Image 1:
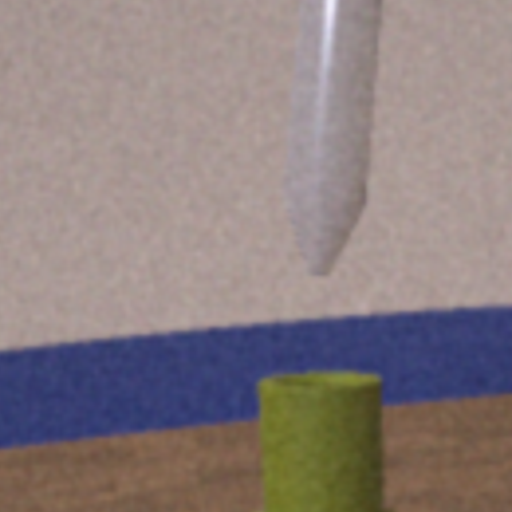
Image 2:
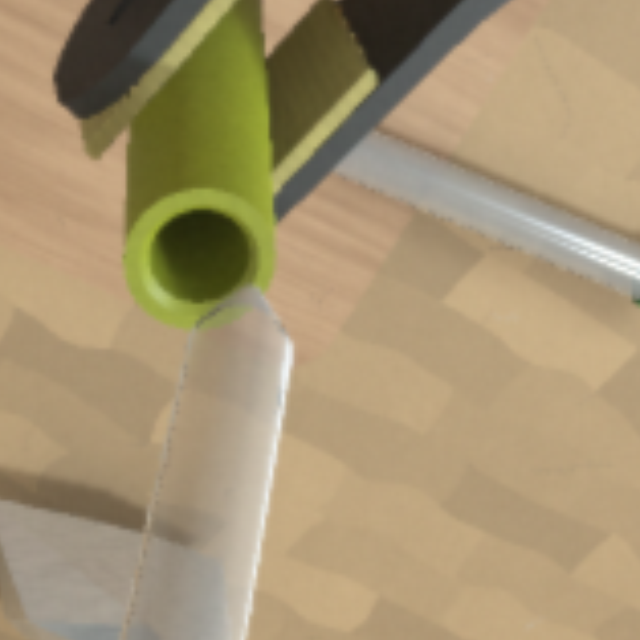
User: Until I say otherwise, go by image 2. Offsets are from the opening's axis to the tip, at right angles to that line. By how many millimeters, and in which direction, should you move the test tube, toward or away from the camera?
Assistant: 4 mm away from the camera
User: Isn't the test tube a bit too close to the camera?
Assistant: Yes
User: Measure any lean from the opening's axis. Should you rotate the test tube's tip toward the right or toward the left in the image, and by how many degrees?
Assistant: Toward the left, 8°
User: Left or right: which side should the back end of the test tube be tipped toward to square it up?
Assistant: Right
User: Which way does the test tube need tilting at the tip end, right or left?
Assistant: Left
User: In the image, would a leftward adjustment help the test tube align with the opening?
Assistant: Yes
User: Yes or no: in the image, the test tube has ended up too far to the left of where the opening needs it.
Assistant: No
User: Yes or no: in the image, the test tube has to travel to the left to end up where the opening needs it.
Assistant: Yes
